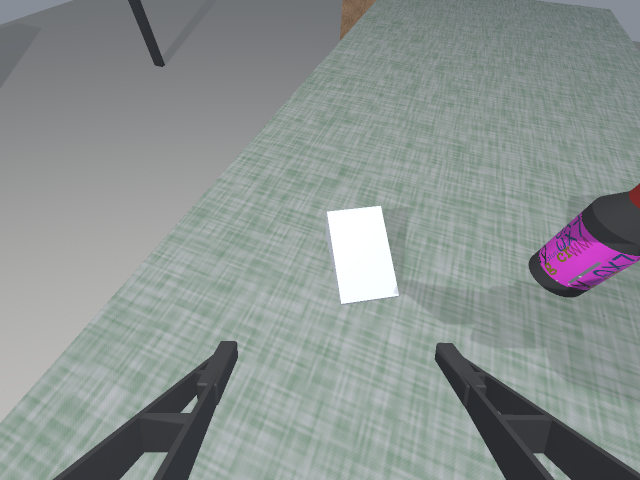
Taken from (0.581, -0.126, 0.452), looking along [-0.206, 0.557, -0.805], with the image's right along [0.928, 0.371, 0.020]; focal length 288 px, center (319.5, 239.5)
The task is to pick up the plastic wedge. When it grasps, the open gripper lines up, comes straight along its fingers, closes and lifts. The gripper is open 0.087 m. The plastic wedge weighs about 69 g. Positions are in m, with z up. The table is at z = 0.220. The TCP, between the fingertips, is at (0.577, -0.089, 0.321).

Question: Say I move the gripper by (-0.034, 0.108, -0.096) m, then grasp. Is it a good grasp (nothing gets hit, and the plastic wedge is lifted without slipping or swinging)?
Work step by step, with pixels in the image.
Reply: Open fingertips: (288, 255) and (381, 256)
Their height above the table: 0.006 m
Way in: a finger hits the plastic wedge at (386, 266).
Answer: No

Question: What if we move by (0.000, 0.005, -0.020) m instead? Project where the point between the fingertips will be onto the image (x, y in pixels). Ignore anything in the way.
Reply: (338, 351)

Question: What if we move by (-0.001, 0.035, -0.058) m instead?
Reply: (347, 324)
